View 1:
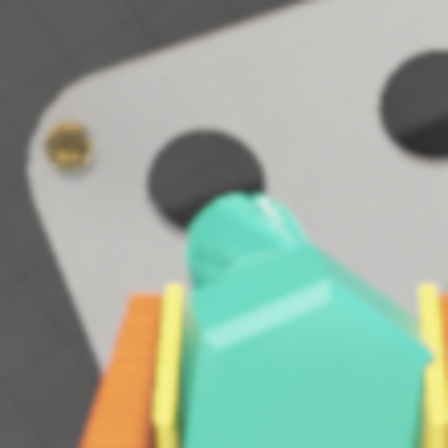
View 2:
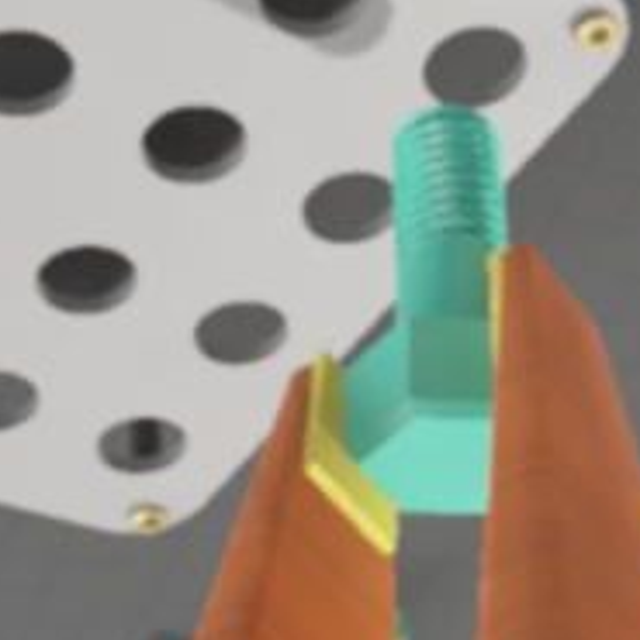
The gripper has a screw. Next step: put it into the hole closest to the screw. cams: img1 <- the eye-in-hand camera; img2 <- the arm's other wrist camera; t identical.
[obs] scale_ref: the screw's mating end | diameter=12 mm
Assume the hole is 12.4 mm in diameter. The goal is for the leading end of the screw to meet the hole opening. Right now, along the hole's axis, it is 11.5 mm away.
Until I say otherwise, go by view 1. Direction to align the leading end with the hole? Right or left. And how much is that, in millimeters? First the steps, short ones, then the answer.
Leading end at (244, 250), hole at (206, 187)
Gap along the axis ≈ 11.5 mm
Pushed straight in, it lands at (249, 216)
Its miss has a component of 48.1 px right
Scale that way ≈ 9.8 px/mm
Offset = 48.1 / 9.8 = 4.9 mm
Answer: left, 4.9 mm
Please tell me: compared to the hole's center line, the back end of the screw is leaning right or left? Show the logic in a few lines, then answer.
Leading end at (244, 250)
30 mm back along its center line: (290, 360)
If it were straight, that would be at (227, 361)
The difference has a component of 61.6 px right
At about 12.06 px/mm, that's 61.6 / 12.06 = 5.1 mm
Its back end leans asin(5.1 / 30) = 10° that way, so its leading end points left
Answer: right
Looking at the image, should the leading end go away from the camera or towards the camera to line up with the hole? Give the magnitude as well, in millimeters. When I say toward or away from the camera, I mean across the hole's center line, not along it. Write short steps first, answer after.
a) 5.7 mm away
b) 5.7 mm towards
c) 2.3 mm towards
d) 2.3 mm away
View 1: leading end at (244, 250), hole at (206, 187)
View 2: leading end at (446, 139), hole at (475, 68)
Let g be the gap along the axis, d the offset away from view 1's camera, and s the offset to the right in view 1
s ≈ 4.9 mm
In view 1 it looks 5.2 mm out along the axis: 0.28 g + 0.96 d - 0.04 s = 5.2
In view 2 it looks 6.5 mm out along the axis: 0.66 g - 0.74 d + 0.12 s = 6.5
Solving: g = 11.5 mm, d = 2.3 mm
Answer: c
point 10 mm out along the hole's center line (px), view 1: (199, 215)
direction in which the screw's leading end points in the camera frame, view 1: [-0.15, -0.26, 0.95]
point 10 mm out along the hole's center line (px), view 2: (492, 125)
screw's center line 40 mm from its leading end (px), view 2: (458, 450)
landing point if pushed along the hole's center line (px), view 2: (429, 72)
